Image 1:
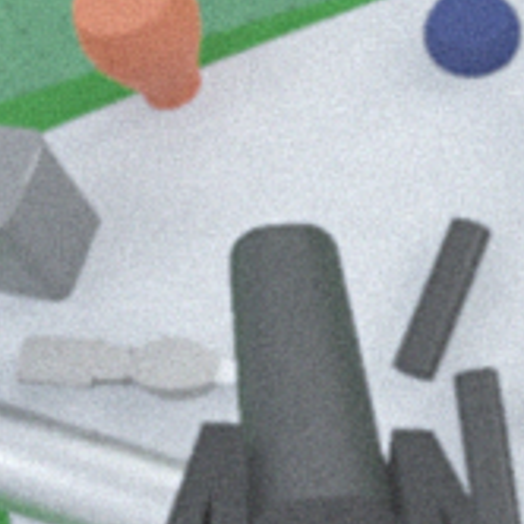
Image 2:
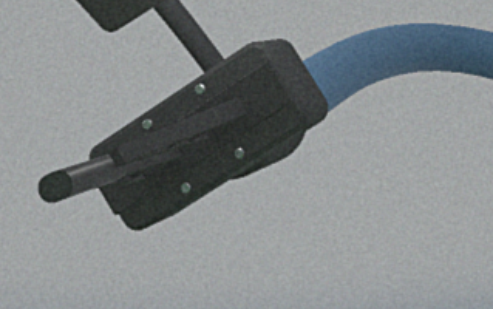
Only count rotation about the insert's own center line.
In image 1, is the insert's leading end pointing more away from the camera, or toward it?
away
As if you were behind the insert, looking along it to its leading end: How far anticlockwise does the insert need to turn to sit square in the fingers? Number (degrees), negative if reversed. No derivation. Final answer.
-7
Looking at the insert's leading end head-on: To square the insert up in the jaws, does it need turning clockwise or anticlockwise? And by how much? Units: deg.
7° anticlockwise
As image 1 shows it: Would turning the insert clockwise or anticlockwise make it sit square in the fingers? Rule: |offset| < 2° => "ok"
clockwise
